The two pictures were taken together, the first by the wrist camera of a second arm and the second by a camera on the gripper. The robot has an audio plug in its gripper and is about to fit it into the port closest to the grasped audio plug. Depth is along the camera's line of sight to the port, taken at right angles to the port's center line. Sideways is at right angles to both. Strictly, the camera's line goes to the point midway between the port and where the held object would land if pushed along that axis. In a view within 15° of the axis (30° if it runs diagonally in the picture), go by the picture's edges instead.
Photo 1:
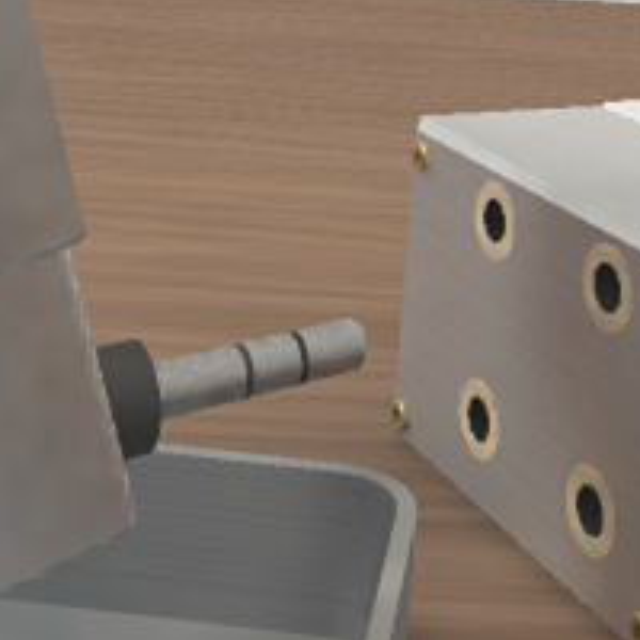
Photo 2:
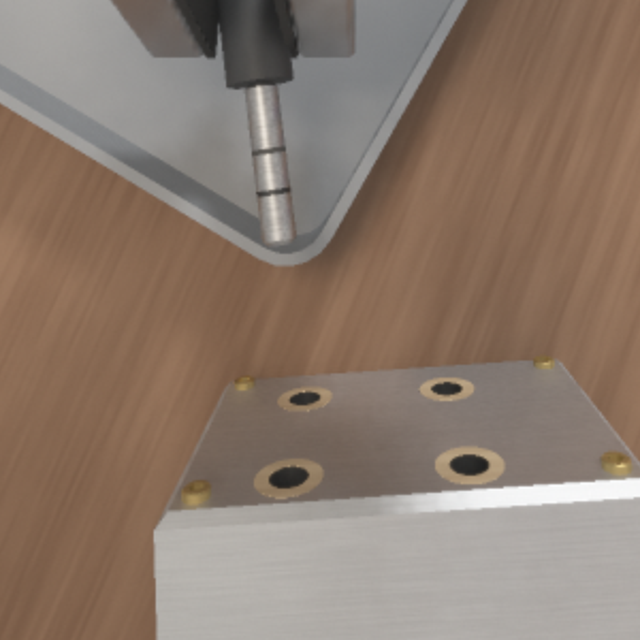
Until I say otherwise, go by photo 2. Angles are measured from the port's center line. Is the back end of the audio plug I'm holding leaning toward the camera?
No.

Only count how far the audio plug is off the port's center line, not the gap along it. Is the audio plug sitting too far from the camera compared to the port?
Yes

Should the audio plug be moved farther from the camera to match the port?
No

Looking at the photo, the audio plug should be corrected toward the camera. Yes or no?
Yes

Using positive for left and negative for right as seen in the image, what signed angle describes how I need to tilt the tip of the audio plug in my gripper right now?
4.1°
